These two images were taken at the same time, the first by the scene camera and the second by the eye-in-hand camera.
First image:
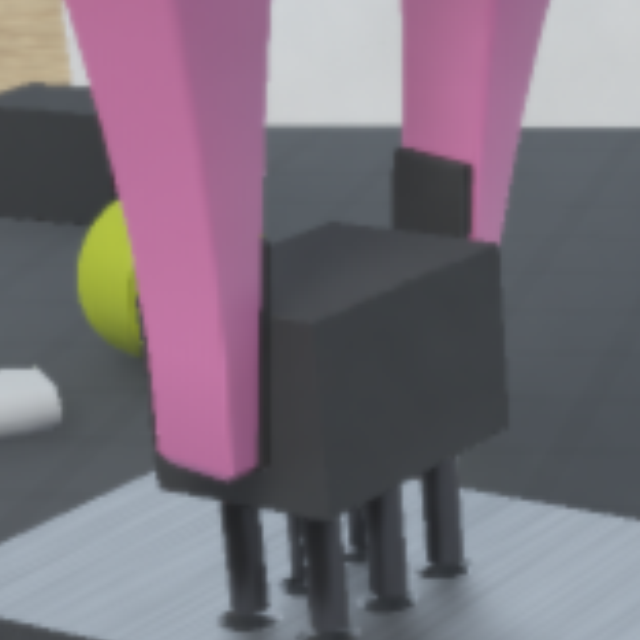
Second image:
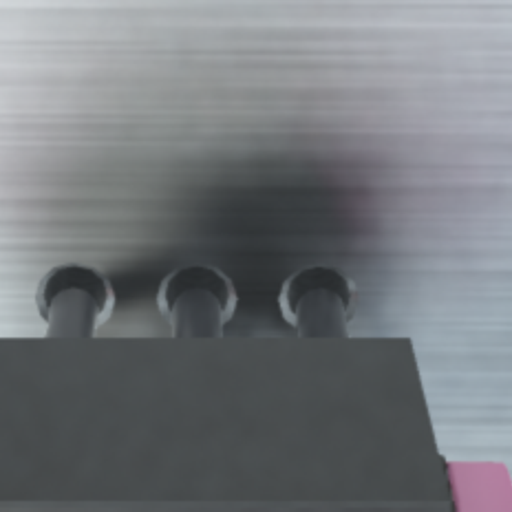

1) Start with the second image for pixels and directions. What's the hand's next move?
It's lined up and straight, so slide it straight in.
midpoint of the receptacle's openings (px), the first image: [348, 592]
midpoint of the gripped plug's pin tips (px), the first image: [349, 582]
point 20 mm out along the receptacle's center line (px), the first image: [333, 439]
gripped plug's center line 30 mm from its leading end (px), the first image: [329, 347]
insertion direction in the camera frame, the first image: [0.02, 0.90, 0.43]
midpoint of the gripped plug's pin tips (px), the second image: [197, 365]
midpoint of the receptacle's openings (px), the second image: [196, 353]
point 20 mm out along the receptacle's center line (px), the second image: [194, 475]
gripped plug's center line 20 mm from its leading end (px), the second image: [197, 489]
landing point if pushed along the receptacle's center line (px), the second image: [197, 357]
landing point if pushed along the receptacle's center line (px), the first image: [350, 593]
